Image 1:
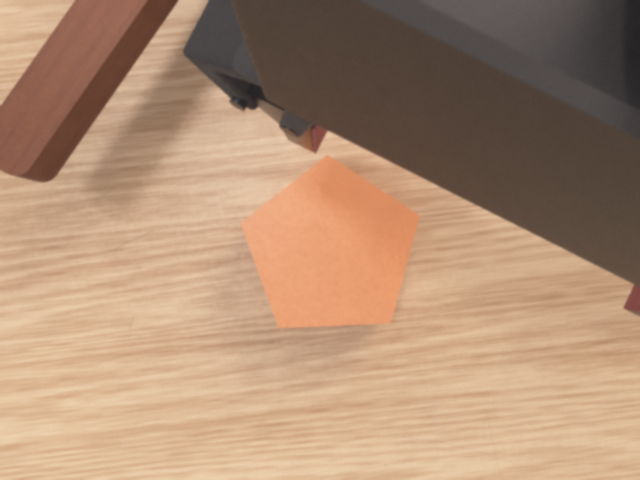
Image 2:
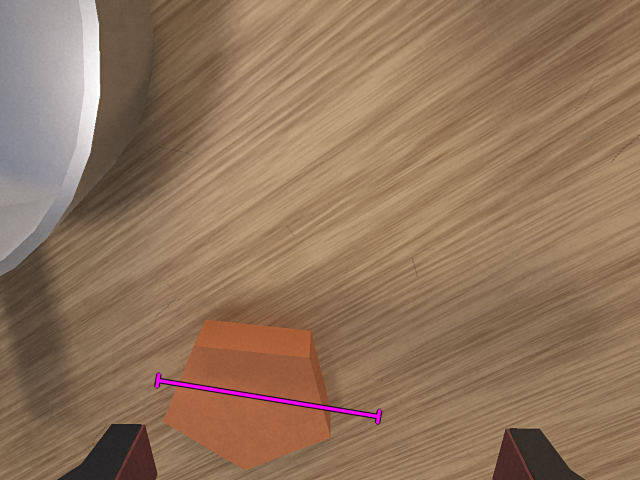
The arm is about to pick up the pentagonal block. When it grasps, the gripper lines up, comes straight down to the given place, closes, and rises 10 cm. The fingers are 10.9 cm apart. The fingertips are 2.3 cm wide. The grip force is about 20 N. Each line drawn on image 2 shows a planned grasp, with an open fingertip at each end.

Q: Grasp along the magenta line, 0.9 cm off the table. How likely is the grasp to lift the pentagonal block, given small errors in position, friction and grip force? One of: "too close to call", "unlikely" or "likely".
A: likely
